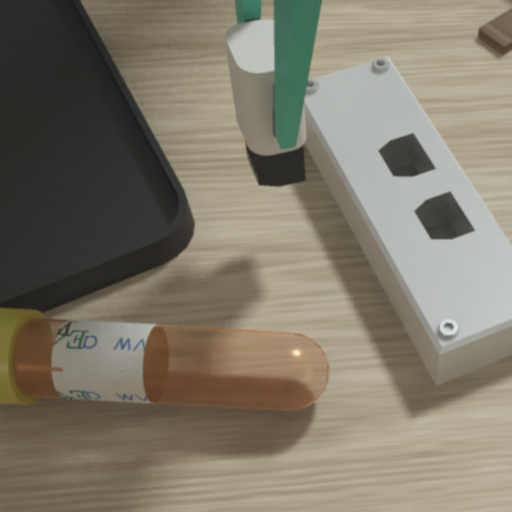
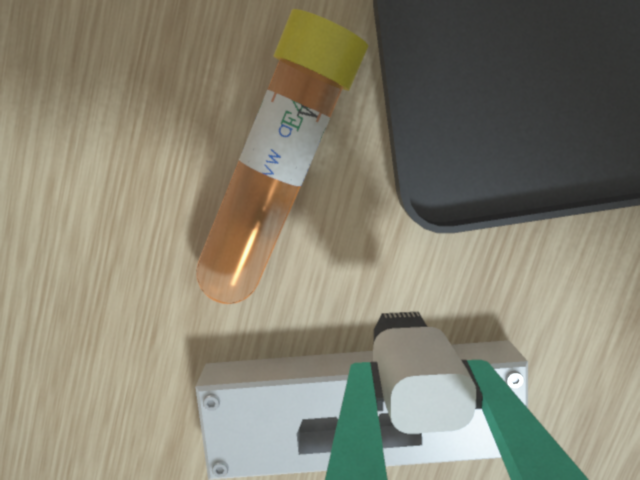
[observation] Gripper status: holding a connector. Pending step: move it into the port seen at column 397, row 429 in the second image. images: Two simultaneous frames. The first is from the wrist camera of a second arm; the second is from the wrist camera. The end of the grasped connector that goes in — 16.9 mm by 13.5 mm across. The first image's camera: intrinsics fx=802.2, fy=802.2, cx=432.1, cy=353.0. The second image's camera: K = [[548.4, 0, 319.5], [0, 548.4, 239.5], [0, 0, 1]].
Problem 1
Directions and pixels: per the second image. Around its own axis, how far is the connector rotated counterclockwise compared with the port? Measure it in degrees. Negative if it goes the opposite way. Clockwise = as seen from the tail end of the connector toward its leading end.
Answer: -3
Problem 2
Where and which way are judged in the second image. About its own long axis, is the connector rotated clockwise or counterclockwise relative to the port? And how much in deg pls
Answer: 3° clockwise
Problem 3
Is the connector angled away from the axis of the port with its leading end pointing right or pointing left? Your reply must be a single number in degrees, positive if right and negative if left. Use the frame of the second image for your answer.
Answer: -2
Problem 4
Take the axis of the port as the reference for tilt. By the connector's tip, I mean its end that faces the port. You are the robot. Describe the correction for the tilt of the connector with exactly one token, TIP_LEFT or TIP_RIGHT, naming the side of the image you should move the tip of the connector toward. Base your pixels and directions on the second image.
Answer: TIP_RIGHT
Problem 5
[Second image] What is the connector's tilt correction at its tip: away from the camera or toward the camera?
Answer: The tip needs 5° away from the camera.
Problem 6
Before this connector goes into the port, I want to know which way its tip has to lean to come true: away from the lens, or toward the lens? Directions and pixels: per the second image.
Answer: Away from the lens
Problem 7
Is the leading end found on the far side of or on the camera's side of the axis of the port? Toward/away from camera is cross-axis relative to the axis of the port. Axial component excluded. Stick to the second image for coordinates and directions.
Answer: camera's side
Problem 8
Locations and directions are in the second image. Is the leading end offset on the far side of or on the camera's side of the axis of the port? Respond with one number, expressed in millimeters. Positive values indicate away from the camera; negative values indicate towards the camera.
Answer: -41.1
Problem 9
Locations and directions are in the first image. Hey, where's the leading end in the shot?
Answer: (275, 167)
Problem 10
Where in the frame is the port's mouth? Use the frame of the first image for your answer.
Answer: (405, 157)
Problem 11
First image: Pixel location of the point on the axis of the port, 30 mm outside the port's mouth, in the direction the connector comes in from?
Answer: (406, 84)
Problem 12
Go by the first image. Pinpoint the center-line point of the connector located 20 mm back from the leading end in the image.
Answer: (269, 113)
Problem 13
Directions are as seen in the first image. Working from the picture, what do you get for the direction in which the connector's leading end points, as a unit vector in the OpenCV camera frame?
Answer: [-0.08, 0.56, 0.82]
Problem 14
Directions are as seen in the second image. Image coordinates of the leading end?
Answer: (399, 331)
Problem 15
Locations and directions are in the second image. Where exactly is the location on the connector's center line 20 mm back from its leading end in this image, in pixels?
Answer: (413, 361)
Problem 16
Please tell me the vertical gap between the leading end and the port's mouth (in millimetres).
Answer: 12.6
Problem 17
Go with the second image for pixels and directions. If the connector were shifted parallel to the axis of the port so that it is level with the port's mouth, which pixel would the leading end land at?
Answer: (394, 317)
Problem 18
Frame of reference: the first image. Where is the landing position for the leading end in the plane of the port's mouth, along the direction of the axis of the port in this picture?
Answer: (280, 195)
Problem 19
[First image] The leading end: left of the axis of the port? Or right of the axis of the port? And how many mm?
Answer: 40.4 mm left
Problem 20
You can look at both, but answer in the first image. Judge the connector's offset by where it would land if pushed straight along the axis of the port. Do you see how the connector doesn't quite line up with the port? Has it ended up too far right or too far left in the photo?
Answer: It's ended up too far left.
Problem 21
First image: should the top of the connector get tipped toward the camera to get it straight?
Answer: yes
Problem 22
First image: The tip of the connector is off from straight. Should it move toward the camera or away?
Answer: away
